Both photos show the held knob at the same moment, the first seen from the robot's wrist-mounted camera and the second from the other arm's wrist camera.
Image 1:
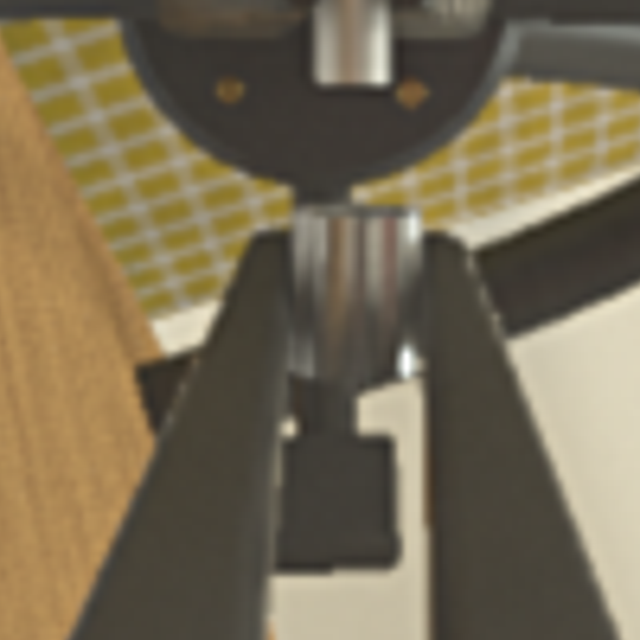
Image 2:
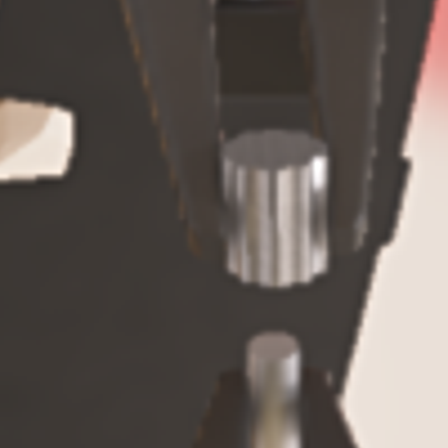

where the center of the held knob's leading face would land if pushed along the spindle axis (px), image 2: (277,340)
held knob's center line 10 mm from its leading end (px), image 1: (355,304)
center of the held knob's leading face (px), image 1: (357,210)
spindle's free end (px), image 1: (351,81)
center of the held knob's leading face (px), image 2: (276,260)
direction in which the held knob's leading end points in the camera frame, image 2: [0.08, 0.78, 0.62]
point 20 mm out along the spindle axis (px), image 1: (349,269)
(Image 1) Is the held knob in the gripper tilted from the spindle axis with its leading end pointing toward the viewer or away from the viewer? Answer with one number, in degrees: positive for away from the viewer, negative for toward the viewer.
0
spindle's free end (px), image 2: (273,346)
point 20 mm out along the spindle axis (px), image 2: (270,224)
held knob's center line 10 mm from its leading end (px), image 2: (274,196)
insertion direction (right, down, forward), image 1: [0.00, -0.99, -0.17]
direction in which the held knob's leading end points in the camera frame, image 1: [0.00, -0.99, -0.17]
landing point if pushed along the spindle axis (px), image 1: (358,82)
